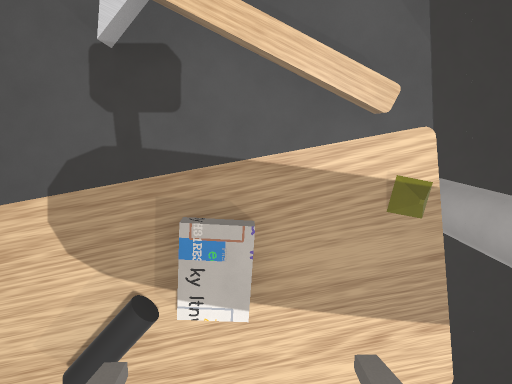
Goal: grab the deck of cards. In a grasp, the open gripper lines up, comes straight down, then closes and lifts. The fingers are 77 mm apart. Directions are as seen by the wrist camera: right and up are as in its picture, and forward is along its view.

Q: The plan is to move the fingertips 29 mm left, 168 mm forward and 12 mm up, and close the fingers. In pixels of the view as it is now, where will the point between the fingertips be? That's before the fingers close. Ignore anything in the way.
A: [216, 246]

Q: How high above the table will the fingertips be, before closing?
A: 8 mm

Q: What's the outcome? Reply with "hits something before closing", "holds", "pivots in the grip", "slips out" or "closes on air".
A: holds

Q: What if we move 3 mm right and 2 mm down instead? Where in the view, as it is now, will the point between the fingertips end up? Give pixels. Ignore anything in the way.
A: [251, 371]

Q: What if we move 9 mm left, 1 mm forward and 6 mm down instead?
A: [216, 381]

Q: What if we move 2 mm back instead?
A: [242, 368]
